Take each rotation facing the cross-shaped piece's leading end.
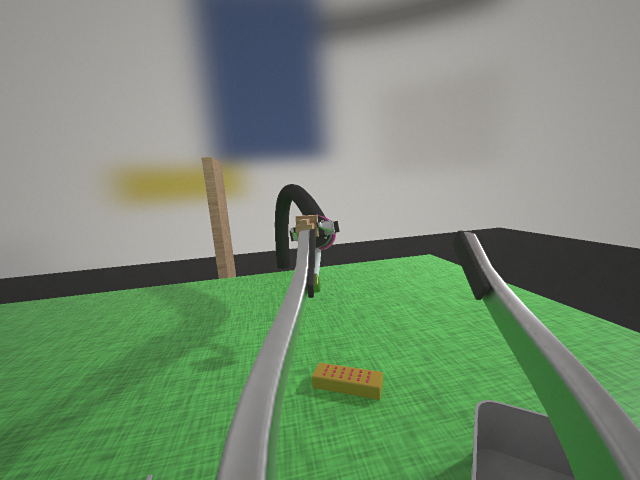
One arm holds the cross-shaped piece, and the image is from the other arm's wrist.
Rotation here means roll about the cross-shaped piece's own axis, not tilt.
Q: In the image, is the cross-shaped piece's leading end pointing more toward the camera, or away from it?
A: Toward

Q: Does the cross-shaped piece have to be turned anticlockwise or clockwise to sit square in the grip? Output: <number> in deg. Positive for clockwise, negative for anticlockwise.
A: -8
